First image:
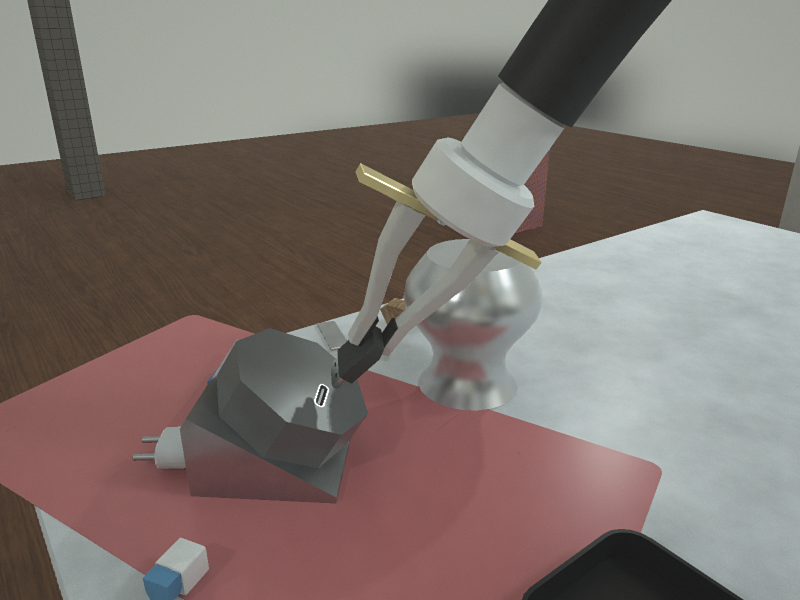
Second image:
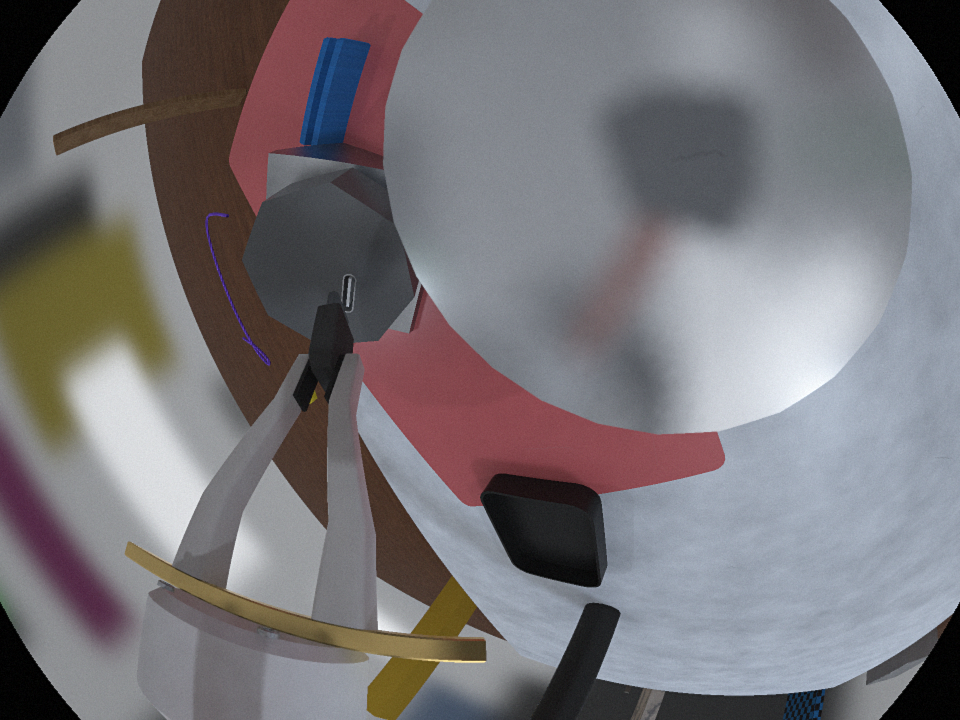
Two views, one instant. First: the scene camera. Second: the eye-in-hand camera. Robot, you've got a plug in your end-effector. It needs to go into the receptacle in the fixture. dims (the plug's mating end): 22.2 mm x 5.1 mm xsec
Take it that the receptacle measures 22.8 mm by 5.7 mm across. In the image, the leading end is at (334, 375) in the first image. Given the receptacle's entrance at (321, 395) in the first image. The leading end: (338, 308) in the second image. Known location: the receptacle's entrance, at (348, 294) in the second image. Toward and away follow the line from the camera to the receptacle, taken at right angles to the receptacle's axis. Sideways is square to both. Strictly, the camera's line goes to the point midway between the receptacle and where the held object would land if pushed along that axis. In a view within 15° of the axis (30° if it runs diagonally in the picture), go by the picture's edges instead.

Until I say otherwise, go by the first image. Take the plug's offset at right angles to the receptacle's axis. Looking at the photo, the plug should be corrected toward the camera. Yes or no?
Yes

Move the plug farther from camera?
No

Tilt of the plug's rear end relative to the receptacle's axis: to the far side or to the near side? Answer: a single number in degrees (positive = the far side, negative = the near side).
-3

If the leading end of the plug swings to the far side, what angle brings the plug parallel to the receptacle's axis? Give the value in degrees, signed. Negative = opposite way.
-3

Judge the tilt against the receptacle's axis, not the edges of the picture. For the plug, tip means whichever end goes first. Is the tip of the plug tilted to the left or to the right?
The tip is tilted to the left.

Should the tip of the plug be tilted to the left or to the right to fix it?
The tip should be tilted to the right.

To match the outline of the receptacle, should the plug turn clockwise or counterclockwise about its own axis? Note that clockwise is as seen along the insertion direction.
clockwise

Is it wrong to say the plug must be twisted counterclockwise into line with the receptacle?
Yes
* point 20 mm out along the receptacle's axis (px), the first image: (336, 372)
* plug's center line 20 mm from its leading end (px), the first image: (354, 357)
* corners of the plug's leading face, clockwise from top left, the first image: (330, 362), (336, 365), (337, 390), (331, 387)
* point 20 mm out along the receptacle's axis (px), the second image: (335, 317)
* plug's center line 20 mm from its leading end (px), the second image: (334, 339)
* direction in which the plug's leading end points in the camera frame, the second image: [-0.18, -0.78, 0.60]
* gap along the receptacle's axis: 16 mm
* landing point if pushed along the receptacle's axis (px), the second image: (348, 290)
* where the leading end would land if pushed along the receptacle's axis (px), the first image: (322, 393)
